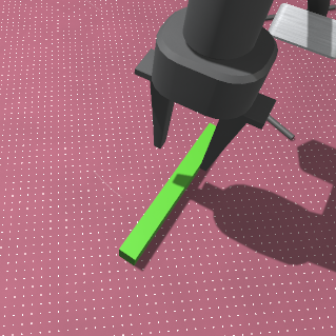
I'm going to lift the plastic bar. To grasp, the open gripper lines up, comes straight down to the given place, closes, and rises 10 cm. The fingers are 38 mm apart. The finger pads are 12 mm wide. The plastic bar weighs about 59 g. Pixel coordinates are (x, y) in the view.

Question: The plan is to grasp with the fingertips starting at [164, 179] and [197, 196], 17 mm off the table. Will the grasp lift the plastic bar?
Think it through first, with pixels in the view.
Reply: Way in: clear.
The fingers overlap it by 3 mm from their tips.
Width at the pads: 18 mm
Once gripped, the pads press on it head-on.
Weight: about 59 g
Center of mass: [174, 188], 1 mm horizontally from the middle of where it's gripped
The pads can hold that.
Answer: Yes.
